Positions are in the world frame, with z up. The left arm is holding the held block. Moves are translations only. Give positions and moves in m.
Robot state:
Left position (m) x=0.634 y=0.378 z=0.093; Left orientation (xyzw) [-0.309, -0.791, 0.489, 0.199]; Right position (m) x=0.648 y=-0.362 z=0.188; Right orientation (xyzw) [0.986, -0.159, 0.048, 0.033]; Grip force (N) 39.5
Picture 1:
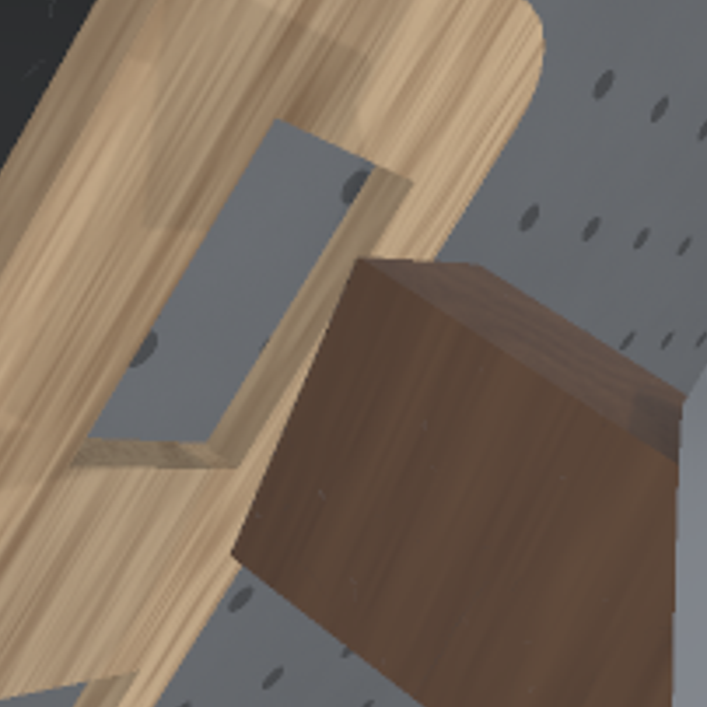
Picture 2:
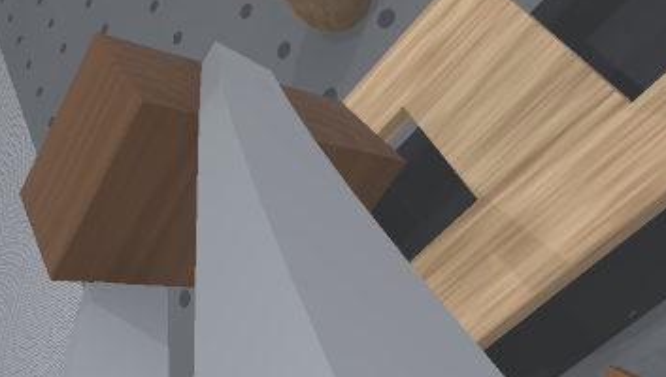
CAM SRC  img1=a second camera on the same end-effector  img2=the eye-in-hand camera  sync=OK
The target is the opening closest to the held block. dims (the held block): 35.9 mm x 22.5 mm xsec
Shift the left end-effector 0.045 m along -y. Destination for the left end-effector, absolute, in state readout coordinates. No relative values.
x=0.634 y=0.333 z=0.093

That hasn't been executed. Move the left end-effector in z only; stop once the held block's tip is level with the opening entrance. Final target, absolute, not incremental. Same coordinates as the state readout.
x=0.634 y=0.378 z=0.077
